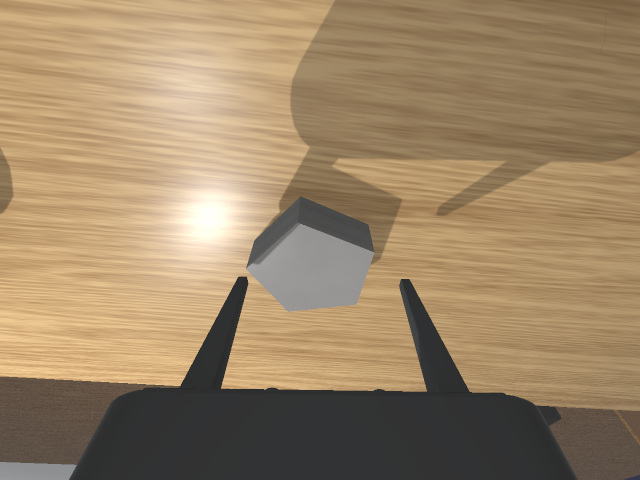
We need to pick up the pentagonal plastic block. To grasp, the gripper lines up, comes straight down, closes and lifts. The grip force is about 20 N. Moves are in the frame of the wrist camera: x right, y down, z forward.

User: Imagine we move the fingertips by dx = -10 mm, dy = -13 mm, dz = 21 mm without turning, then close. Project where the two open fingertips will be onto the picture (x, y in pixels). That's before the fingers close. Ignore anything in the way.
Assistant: [240, 253] and [373, 255]

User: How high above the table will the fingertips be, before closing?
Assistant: 8 mm

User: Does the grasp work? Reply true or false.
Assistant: true
